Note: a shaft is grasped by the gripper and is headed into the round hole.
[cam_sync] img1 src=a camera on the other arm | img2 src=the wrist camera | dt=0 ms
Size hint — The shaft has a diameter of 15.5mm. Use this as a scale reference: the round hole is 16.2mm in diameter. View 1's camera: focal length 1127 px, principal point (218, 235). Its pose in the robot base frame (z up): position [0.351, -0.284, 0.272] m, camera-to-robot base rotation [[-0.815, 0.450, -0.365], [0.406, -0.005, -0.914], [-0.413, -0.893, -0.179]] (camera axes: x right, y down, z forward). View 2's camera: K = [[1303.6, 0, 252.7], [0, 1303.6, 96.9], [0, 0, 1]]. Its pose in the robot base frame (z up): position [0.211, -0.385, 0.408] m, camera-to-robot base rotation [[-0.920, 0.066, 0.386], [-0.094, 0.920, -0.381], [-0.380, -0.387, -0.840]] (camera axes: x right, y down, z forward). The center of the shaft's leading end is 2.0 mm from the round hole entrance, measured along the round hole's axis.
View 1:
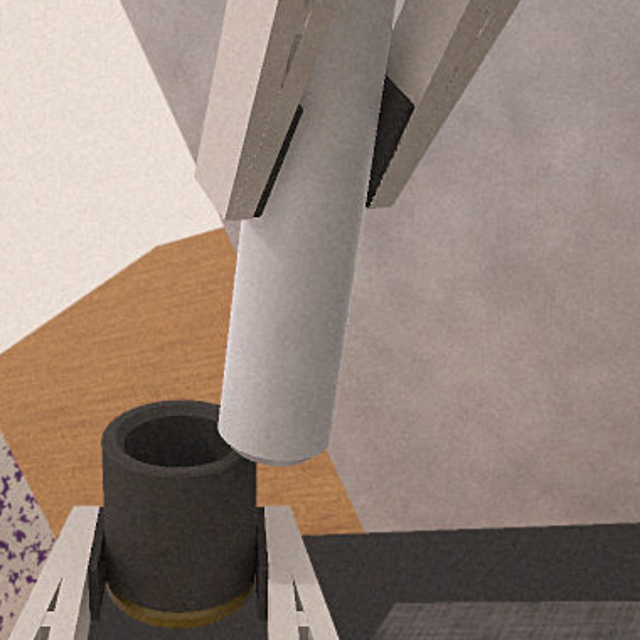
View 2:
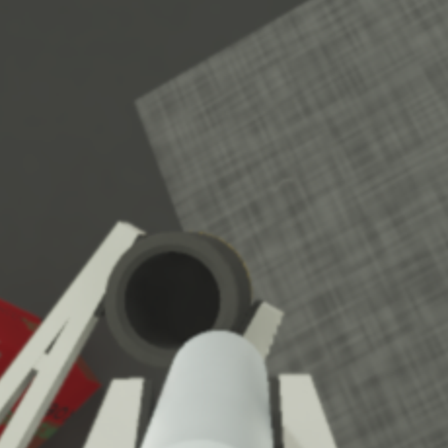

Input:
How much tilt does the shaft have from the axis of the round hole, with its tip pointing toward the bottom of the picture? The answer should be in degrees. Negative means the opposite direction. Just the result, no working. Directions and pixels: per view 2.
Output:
-3

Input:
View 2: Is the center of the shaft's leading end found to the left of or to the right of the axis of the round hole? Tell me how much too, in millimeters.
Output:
right, 8.2 mm

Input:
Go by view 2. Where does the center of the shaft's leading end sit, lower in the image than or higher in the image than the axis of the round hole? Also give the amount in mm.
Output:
lower, 12.1 mm
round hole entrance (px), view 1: (179, 434)
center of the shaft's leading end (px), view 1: (272, 444)
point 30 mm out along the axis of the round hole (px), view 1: (177, 237)
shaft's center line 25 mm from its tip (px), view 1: (294, 276)
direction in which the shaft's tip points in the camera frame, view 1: [-0.10, 0.94, 0.32]
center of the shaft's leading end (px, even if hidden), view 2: (218, 377)
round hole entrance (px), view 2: (171, 300)
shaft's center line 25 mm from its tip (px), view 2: (214, 406)
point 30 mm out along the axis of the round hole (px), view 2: (139, 313)
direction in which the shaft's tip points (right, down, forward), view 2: [0.00, 0.05, 1.00]
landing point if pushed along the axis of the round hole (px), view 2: (220, 376)
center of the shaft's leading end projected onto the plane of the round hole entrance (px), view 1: (272, 457)
